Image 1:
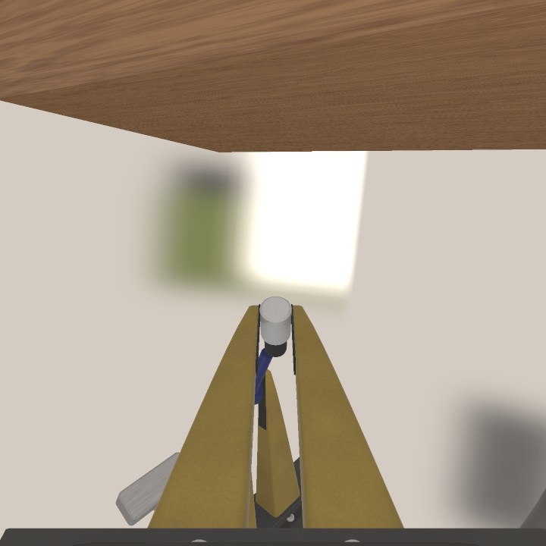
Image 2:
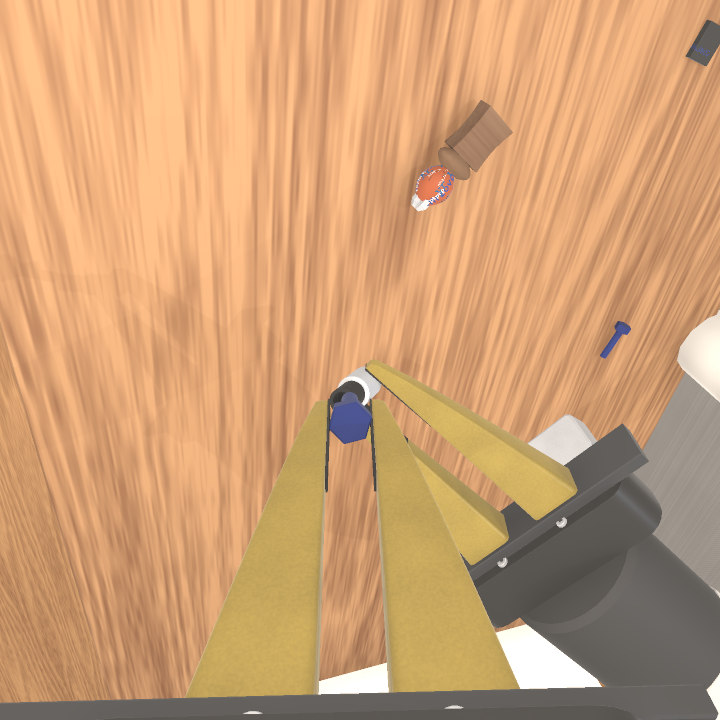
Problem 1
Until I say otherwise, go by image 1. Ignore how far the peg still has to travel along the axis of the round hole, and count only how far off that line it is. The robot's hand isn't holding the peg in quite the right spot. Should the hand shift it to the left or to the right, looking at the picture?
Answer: It should shift it to the right.

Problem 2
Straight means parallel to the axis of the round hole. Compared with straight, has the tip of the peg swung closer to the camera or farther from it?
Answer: farther

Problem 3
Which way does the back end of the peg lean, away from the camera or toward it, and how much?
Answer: Toward the camera, 9 degrees.

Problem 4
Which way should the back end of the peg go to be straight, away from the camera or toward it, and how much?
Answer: Away from the camera, 9 degrees.

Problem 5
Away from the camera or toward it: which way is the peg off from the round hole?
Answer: toward

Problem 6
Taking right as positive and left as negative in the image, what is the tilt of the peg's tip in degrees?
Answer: 17°
